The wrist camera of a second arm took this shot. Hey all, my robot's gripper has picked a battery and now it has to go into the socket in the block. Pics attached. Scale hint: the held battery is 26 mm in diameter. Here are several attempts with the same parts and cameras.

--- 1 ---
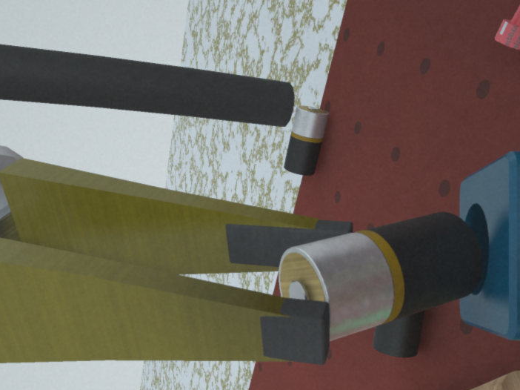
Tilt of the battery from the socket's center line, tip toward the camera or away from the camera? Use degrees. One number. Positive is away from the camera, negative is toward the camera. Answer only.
30
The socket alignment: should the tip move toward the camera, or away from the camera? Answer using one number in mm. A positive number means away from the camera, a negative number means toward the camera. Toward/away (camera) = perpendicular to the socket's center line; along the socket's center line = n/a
-2.1

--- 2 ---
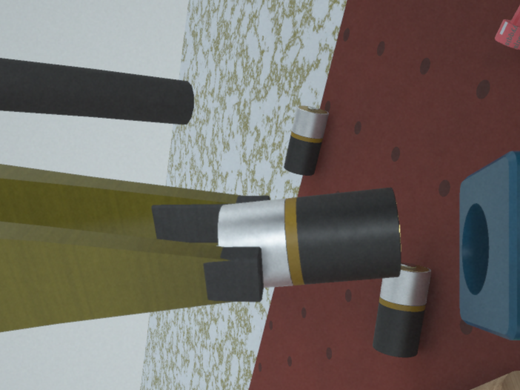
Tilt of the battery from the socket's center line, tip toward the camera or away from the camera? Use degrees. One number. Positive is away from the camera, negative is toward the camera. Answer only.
-3
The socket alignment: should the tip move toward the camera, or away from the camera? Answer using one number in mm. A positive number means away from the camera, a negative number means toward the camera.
1.6

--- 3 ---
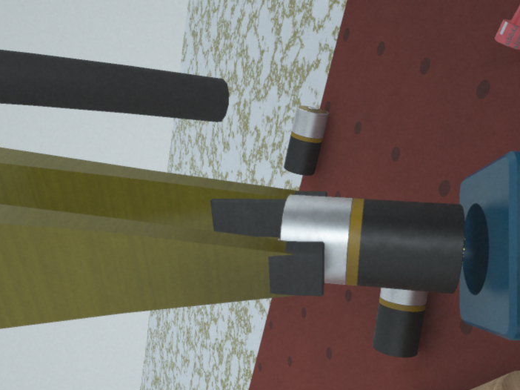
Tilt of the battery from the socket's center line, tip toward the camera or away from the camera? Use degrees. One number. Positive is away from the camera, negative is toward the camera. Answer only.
-6
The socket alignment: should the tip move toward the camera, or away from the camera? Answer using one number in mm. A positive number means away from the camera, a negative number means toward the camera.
0.1

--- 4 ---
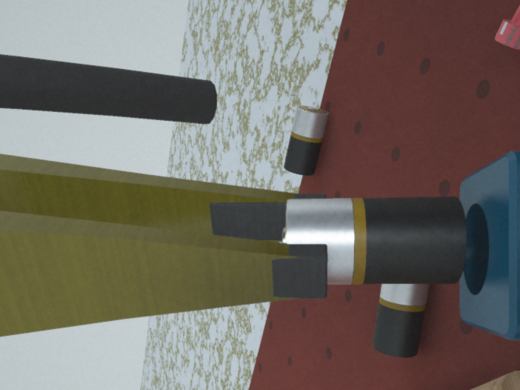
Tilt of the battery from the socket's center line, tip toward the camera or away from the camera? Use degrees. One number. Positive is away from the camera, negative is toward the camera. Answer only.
1
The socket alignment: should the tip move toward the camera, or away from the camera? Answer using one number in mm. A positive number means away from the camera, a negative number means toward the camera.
-4.8

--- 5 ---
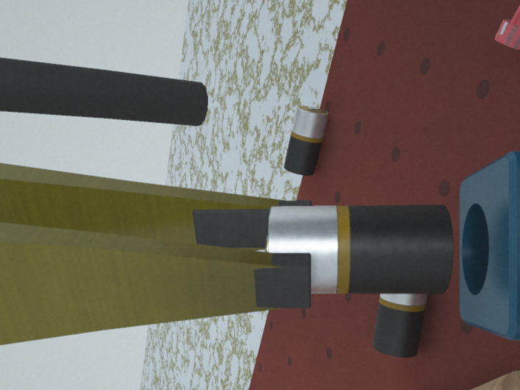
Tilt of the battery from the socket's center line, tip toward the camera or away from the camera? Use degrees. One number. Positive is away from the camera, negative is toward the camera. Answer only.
0
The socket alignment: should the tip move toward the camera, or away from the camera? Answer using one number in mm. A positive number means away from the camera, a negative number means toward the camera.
0.0

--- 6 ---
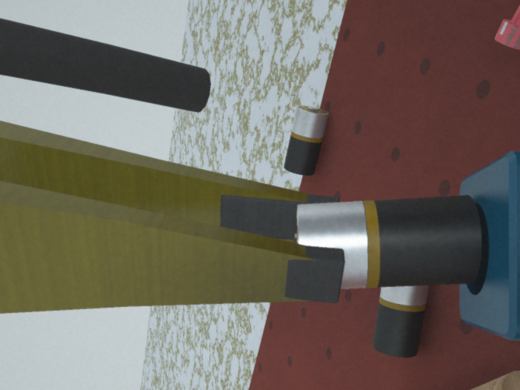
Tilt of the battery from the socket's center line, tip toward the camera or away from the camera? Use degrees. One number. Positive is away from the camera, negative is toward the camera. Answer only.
0
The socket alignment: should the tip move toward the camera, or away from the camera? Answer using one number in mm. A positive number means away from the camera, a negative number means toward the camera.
-2.9

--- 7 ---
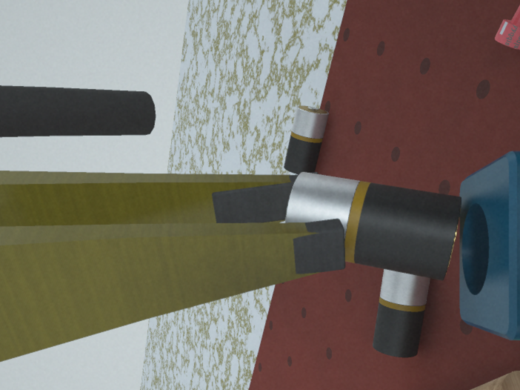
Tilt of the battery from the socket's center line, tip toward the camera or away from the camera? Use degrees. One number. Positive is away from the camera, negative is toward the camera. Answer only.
-11
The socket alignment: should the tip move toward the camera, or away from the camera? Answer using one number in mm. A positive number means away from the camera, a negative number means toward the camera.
-8.7
